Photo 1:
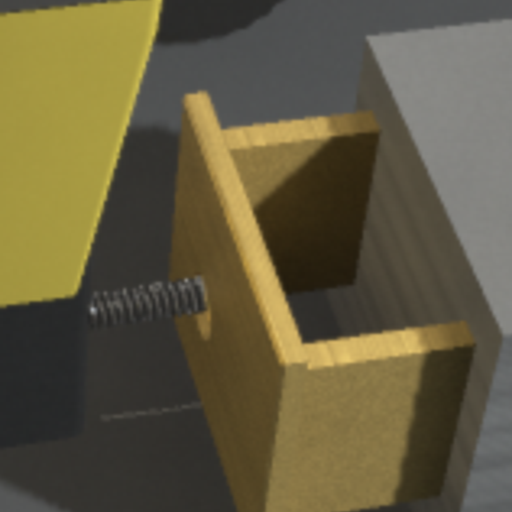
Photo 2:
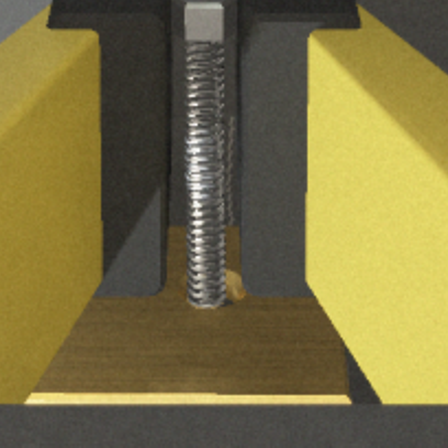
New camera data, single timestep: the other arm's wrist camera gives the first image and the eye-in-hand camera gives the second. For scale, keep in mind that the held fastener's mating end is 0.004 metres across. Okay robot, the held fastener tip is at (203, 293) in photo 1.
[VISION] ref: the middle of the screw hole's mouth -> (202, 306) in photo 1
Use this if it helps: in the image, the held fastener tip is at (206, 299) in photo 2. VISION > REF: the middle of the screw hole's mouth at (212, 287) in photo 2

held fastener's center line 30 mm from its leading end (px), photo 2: (204, 9)
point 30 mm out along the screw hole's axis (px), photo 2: (212, 4)
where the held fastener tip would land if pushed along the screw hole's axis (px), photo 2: (206, 301)
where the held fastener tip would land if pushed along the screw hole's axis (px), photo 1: (205, 293)
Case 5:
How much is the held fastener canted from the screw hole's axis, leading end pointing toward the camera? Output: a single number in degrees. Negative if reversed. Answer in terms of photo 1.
1
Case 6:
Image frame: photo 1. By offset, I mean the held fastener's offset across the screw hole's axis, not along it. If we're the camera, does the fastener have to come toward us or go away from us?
away from us
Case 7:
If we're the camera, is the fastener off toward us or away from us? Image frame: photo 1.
toward us
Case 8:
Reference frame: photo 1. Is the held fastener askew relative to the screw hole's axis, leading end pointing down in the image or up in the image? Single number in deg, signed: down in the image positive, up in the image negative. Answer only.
-1
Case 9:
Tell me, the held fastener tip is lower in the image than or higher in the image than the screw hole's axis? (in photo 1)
higher
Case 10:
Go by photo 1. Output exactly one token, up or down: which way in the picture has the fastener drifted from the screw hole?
up
